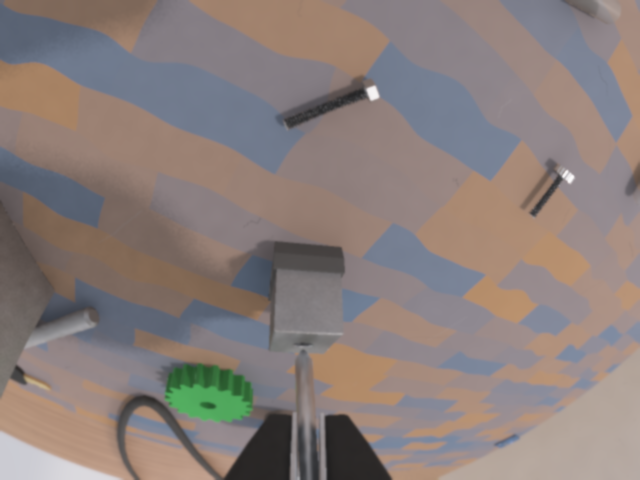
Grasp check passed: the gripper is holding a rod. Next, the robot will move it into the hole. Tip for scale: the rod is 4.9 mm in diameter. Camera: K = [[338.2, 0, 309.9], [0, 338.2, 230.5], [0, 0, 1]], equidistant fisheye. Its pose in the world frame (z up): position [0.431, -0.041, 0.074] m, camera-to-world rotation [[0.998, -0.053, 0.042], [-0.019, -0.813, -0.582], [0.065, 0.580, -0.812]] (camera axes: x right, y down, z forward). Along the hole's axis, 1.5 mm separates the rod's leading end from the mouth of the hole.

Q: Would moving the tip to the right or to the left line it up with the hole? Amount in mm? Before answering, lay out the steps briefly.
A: Tip at [303, 350], hole at [303, 345]
Gap along the axis ≈ 1.5 mm
Pushed straight in, it lands at [303, 345]
Its miss has a component of 0.1 px to the right
Scale that way ≈ 3.67 px/mm
Offset = 0.1 / 3.67 = 0.0 mm
So: 0.0 mm
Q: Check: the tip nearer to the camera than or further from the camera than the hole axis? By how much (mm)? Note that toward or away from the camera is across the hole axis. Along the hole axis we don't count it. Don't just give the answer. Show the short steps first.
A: Tip at [303, 350], hole at [303, 345]
Gap along the axis ≈ 1.5 mm
Pushed straight in, it lands at [303, 345]
Its miss has a component of 0.0 px further from the camera
Scale that way ≈ 0.86 px/mm
Offset = 0.0 / 0.86 = 0.0 mm
So: 0.0 mm
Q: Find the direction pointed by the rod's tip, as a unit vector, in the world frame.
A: [0.02, 0.33, -0.94]
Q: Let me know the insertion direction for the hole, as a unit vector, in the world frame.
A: [0.07, 0.36, -0.93]
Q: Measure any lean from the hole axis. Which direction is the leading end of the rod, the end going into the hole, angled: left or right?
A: left
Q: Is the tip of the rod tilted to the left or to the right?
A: The tip is tilted to the left.
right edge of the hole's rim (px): [312, 345]
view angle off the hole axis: 76°
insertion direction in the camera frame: [0.00, -0.84, 0.55]
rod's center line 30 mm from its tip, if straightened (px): [302, 460]
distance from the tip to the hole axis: 0.0 mm
